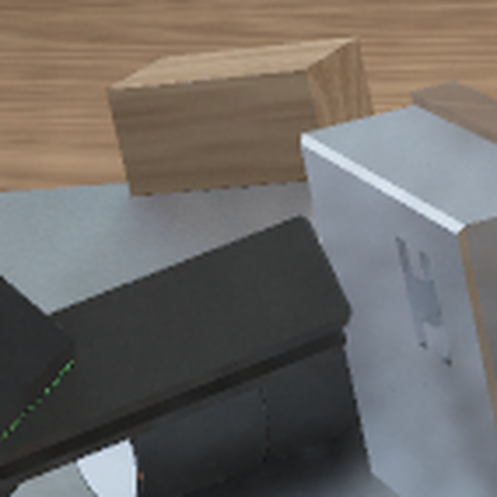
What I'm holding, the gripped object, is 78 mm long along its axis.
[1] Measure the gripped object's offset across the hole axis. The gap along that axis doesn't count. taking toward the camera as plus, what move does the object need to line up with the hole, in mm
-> +3.3 mm

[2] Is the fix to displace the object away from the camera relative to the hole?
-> No

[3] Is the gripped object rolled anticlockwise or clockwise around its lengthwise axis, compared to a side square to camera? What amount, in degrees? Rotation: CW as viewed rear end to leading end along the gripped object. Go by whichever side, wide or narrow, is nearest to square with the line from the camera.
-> anticlockwise, 18 degrees

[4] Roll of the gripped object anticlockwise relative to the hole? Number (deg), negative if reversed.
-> 33

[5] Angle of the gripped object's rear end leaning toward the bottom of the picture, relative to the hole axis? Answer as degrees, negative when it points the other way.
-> 7

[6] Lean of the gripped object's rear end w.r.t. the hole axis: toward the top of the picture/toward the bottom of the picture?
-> down

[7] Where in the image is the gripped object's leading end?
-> [327, 282]

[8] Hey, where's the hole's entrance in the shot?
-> [423, 300]

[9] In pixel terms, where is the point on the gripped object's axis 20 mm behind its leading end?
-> [204, 331]

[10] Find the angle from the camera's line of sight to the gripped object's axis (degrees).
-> 79 degrees

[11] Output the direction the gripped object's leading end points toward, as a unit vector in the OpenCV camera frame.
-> [0.89, -0.39, 0.25]

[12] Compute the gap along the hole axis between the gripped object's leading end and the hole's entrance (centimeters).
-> 1.26 cm

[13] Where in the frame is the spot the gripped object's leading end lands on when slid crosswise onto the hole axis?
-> [343, 322]

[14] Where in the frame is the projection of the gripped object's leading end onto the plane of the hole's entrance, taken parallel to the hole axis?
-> [407, 261]
